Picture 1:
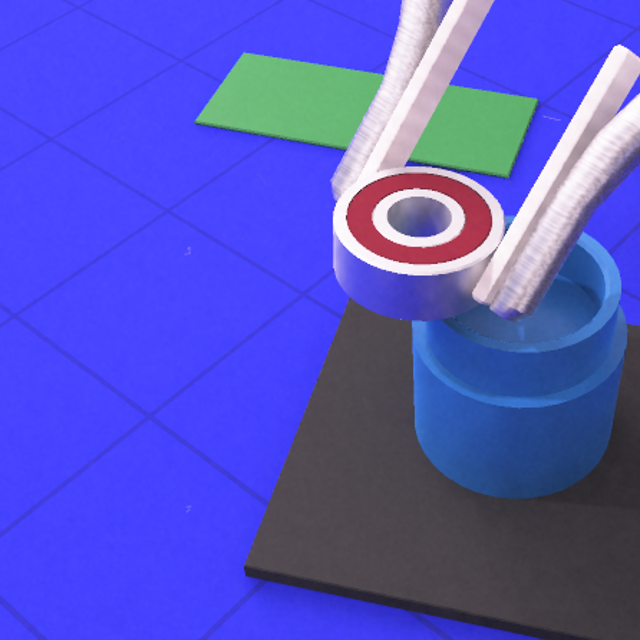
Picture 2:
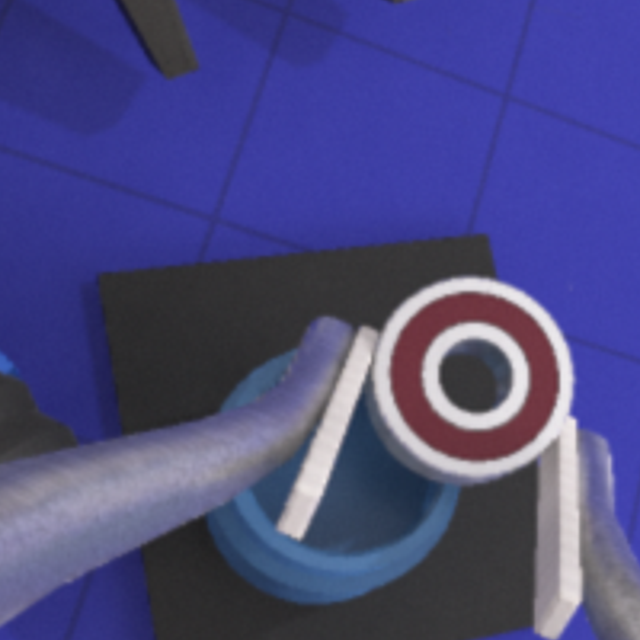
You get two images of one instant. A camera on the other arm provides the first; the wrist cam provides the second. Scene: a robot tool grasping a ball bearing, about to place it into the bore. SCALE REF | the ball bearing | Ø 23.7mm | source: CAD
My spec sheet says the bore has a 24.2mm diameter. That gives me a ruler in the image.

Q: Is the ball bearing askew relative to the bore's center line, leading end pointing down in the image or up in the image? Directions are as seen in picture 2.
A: up
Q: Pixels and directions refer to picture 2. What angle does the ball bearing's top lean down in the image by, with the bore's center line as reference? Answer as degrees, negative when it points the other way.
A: 4
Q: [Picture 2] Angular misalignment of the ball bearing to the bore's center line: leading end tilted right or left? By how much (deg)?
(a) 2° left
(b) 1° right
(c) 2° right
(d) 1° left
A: c
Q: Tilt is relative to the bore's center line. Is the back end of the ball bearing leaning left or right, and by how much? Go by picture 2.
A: Left, 2°
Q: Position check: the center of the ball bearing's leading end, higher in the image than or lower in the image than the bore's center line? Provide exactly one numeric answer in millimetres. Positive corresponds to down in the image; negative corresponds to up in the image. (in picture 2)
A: -7.9
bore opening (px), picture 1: (522, 280)
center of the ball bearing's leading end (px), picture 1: (416, 263)
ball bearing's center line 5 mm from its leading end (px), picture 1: (418, 236)
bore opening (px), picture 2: (346, 453)
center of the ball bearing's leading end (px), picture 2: (462, 388)
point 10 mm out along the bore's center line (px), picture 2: (358, 437)
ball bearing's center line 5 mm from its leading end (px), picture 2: (470, 381)
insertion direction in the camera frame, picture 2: [-0.30, 0.21, 0.93]
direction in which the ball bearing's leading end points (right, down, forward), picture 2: [-0.27, 0.15, 0.95]
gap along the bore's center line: 4.7 mm
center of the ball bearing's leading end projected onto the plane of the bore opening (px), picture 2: (453, 397)
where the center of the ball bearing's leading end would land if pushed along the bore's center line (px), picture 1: (417, 287)
